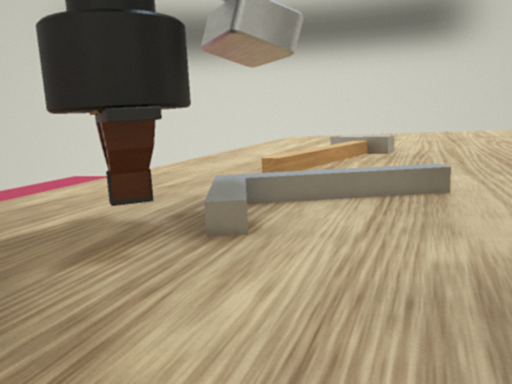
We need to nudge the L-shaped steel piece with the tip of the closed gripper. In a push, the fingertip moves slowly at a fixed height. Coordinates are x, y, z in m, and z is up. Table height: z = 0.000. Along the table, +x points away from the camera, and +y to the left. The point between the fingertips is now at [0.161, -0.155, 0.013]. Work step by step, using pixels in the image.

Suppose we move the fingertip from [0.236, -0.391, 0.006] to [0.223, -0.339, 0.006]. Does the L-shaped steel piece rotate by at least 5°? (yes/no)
Center of mass: [300, 189]
Path: [484, 176] to [419, 182]
The line of the push goes through the center of mass.
That leaves almost no lever to turn it.
Answer: no
